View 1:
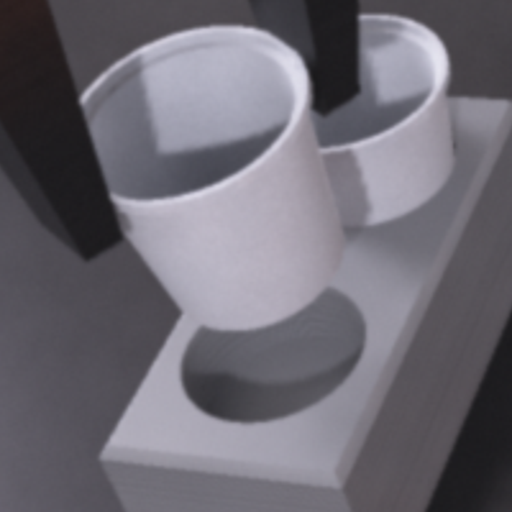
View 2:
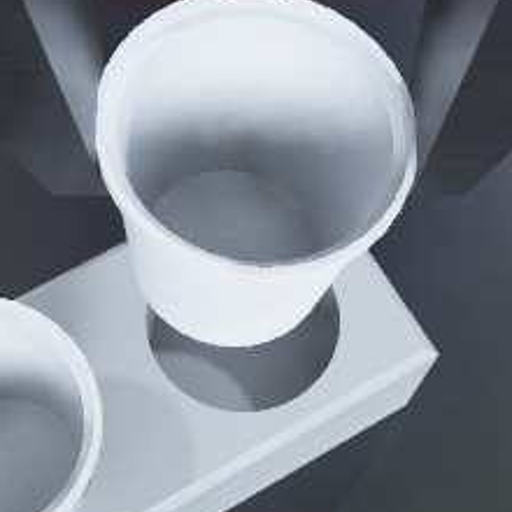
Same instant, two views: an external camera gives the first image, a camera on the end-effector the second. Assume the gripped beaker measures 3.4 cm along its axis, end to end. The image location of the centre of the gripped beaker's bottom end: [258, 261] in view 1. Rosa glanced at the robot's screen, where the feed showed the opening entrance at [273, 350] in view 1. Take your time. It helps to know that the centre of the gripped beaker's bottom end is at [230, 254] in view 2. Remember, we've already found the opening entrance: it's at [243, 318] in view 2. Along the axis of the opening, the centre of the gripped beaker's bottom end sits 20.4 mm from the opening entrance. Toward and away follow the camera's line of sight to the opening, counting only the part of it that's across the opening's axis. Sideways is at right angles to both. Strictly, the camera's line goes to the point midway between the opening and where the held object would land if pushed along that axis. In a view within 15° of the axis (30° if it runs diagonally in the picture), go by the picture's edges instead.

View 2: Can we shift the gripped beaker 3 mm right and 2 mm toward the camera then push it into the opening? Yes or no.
No. Swing the gripped beaker's back end 4° left, pivoting on its lower end. Then make that move, and push it straight in.
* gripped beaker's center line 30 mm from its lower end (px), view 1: [194, 131]
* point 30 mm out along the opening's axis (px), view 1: [221, 222]
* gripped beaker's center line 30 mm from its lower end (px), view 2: [254, 145]
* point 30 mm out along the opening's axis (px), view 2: [251, 240]
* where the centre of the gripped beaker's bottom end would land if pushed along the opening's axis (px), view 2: [227, 306]
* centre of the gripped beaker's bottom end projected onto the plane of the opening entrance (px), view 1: [292, 347]
